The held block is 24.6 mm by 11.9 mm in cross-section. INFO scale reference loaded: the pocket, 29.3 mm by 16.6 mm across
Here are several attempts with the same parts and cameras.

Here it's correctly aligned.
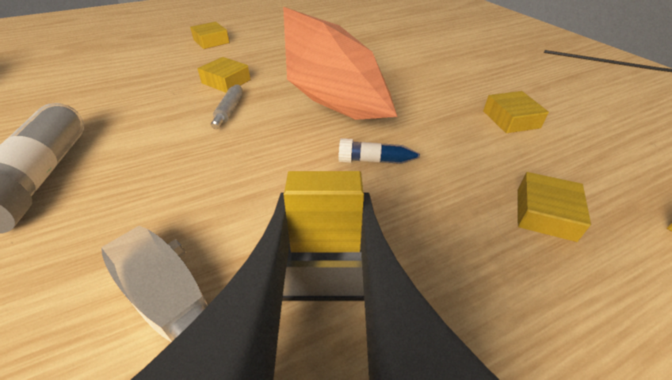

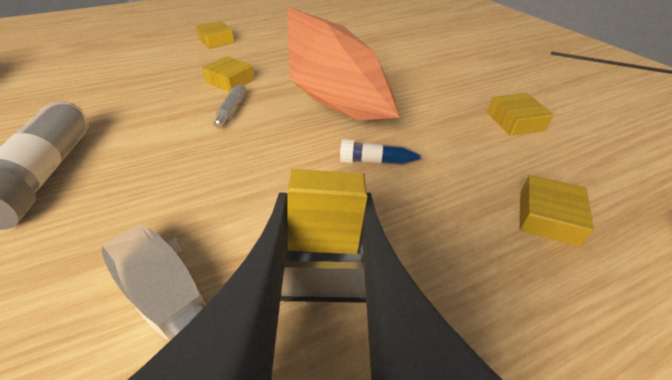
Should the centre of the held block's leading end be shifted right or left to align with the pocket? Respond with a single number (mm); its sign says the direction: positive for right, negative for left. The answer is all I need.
0
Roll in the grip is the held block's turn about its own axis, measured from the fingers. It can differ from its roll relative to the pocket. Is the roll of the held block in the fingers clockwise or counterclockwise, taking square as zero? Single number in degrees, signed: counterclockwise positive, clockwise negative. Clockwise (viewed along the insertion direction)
0
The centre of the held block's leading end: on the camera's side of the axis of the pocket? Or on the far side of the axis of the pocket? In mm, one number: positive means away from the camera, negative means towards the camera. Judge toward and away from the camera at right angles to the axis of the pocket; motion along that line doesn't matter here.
0
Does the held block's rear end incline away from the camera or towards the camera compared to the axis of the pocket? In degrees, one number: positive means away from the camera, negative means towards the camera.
0
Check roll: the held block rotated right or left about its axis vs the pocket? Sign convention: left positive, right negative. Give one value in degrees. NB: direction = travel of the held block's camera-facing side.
-1
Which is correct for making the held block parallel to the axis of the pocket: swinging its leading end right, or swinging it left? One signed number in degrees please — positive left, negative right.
-5
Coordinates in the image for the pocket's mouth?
(324, 244)
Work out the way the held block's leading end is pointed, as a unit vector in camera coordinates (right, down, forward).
[-0.08, 0.78, 0.62]
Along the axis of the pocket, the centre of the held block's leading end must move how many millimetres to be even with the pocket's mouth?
1 mm

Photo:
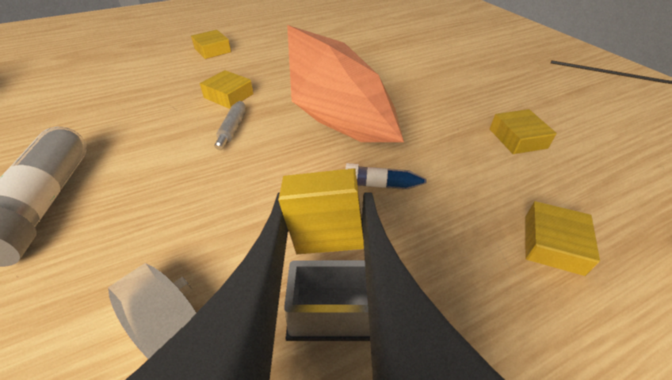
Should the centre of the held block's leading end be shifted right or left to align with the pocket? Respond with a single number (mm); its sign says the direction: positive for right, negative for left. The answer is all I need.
1
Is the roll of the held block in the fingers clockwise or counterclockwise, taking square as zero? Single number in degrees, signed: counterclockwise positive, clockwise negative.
0
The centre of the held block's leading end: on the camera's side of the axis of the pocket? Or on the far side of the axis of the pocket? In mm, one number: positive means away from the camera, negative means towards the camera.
11
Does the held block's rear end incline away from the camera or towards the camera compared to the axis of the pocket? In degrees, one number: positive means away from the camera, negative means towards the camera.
0
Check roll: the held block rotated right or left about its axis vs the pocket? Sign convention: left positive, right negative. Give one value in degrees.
0
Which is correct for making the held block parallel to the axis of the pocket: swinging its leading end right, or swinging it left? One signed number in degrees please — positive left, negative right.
8
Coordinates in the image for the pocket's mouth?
(333, 284)
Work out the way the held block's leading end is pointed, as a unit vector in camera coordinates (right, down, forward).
[0.13, 0.76, 0.64]
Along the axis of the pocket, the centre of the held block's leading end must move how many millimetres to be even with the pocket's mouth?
12 mm

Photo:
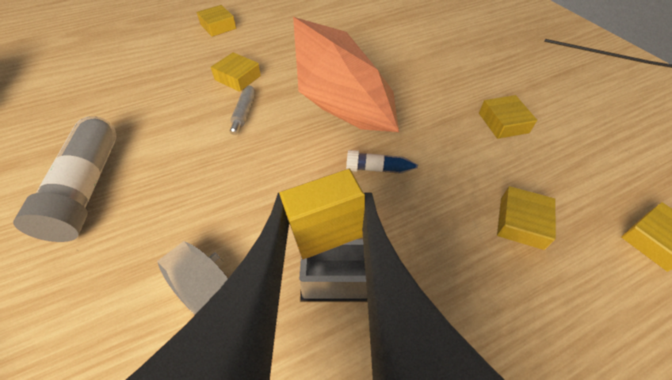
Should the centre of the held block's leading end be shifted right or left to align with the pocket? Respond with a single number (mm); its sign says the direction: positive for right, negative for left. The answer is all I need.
4
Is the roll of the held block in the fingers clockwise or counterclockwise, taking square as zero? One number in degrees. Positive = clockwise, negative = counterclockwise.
-21
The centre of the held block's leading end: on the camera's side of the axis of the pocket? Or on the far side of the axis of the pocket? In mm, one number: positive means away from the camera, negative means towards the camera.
-8
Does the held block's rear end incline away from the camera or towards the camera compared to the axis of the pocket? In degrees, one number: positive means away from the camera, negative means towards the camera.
-5
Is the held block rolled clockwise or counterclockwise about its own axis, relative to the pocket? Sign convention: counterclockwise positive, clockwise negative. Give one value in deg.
21
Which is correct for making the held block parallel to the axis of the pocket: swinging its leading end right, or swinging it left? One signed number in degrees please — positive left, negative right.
4
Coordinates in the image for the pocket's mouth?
(338, 259)
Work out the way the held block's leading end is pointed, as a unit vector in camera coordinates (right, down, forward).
[0.06, 0.59, 0.80]
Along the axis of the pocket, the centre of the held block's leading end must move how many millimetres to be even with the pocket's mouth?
32 mm

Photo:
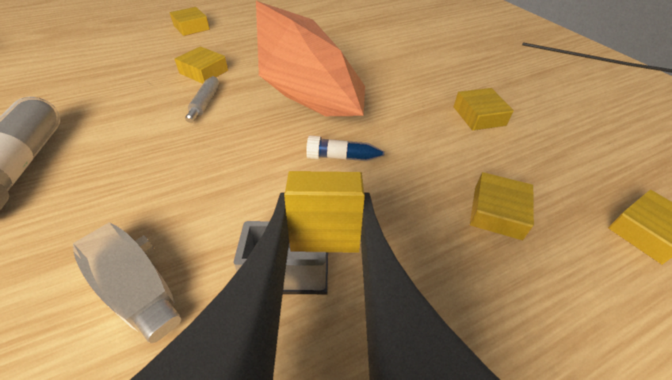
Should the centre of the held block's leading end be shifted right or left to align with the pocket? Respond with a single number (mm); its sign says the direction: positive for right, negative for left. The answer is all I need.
-16
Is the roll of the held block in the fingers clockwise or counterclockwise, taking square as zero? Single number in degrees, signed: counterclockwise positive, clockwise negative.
0
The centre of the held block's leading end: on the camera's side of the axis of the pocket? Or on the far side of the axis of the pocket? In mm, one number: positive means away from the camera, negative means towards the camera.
-8
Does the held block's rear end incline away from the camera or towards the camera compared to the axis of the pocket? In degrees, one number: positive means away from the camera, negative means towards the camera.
3
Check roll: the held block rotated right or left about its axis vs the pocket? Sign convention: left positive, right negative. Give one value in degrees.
0
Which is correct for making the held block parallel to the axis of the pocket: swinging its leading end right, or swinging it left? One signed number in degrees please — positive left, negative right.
0
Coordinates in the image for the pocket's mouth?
(282, 242)
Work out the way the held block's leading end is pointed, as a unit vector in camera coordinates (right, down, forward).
[-0.02, 0.77, 0.64]
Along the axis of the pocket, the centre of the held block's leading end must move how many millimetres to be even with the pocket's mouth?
9 mm

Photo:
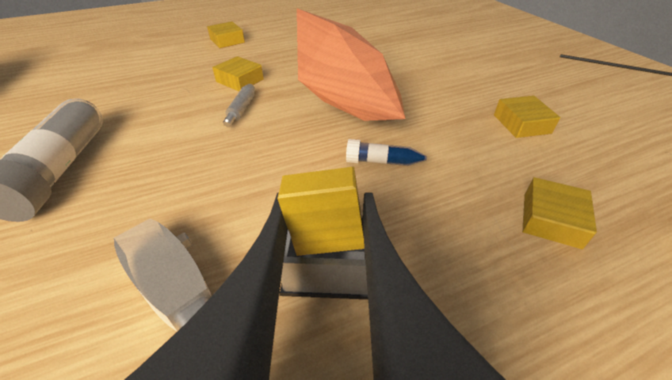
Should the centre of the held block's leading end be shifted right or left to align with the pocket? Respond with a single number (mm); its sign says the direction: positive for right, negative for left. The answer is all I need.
-1
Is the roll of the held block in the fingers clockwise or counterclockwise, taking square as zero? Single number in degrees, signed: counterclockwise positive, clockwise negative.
0
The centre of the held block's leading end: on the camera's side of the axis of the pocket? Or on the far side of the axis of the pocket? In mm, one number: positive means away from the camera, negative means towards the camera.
-3
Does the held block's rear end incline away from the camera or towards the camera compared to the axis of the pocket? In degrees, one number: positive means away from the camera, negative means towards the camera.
1
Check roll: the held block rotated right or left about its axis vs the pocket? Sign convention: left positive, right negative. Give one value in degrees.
-3
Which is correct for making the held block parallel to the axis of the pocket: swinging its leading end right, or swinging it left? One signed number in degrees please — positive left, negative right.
9
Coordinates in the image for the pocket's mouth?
(328, 241)
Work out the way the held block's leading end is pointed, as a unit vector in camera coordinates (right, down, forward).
[0.15, 0.78, 0.61]
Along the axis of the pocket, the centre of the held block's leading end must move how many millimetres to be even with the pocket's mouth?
3 mm
